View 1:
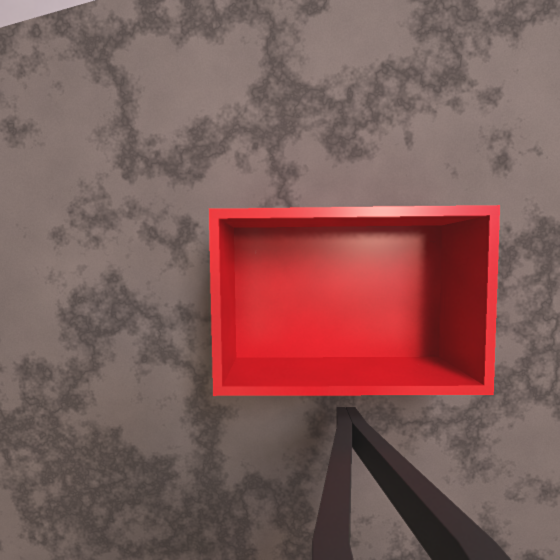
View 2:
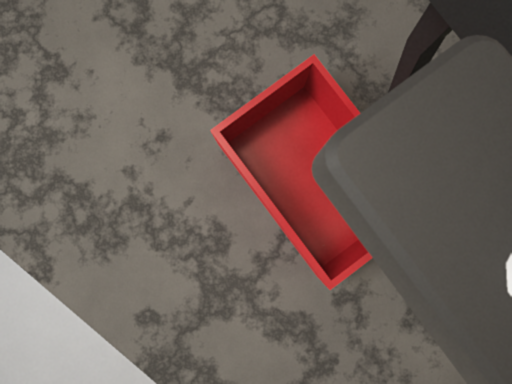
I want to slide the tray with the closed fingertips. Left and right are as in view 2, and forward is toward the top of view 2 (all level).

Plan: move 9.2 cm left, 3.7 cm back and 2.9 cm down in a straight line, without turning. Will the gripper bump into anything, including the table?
Yes.
